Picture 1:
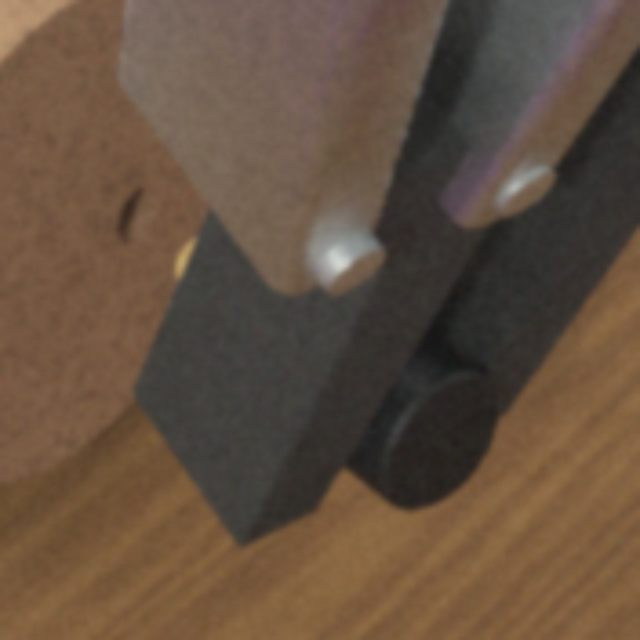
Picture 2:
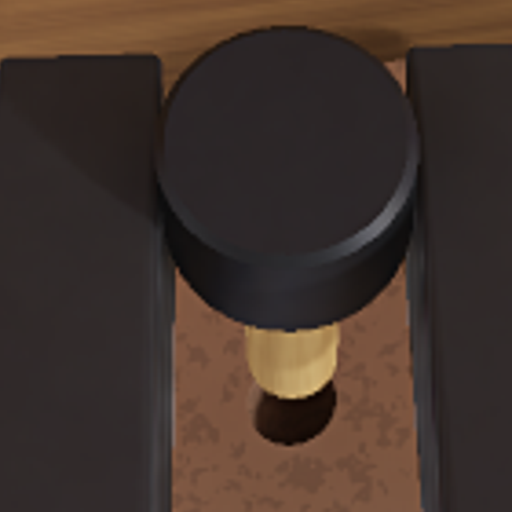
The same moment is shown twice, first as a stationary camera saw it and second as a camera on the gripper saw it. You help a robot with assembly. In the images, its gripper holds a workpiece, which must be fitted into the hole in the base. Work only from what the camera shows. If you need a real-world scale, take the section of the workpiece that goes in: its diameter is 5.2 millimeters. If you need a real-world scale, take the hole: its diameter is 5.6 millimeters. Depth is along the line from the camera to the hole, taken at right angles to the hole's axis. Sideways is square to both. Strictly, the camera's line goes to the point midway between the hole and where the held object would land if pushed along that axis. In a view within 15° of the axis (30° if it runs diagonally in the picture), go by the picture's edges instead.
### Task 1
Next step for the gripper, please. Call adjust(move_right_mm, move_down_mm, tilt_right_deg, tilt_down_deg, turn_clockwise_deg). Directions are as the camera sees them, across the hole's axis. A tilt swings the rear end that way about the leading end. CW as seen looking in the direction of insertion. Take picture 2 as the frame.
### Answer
adjust(-2.0, -0.2, -12, 0, 0)
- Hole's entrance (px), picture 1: (137, 214)
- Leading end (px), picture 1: (199, 260)
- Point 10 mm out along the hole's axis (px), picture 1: (223, 258)
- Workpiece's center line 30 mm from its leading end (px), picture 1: (430, 434)
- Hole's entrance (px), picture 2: (291, 401)
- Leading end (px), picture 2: (292, 355)
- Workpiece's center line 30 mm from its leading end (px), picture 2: (286, 153)
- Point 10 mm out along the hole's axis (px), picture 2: (254, 348)
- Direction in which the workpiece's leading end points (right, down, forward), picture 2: [0.02, 0.42, 0.91]
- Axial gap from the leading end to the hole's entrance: 8.8 mm
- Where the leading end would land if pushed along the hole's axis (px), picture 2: (323, 401)
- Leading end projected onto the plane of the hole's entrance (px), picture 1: (123, 222)
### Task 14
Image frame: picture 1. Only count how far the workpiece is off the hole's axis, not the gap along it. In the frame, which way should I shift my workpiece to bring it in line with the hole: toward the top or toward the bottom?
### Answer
top
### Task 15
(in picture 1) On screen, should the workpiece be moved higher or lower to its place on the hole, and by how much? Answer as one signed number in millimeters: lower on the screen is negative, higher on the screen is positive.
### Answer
+1.2 mm
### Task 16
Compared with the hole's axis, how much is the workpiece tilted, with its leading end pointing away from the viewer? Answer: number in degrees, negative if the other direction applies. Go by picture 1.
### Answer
9
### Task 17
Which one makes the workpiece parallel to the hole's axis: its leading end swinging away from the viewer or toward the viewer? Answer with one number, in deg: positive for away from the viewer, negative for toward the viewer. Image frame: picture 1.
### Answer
-9
